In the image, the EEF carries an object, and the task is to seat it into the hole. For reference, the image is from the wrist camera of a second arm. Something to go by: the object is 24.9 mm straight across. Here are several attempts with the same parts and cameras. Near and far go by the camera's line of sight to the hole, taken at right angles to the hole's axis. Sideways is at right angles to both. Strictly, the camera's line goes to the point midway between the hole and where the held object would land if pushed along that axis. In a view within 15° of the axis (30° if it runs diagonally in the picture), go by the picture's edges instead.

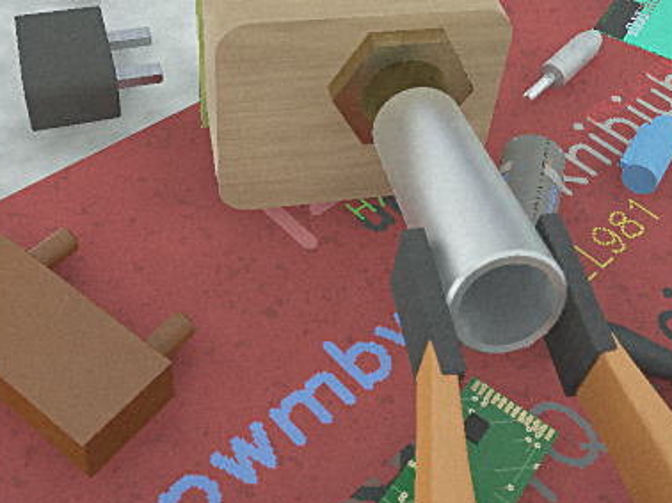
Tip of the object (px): (417, 129)
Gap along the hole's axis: 14.4 mm

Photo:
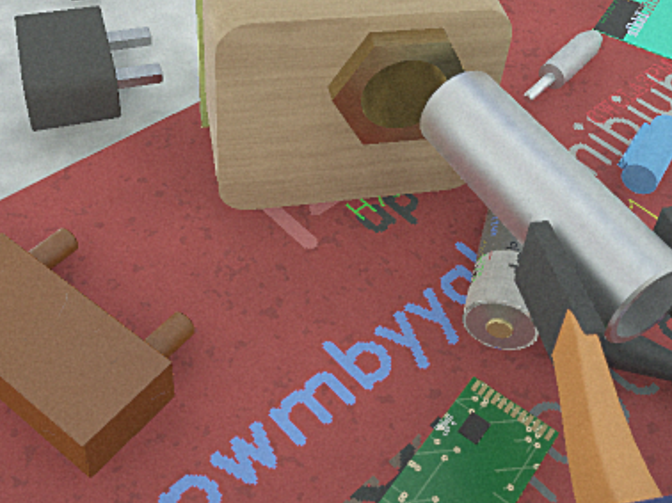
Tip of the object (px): (457, 107)
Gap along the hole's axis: 6.6 mm
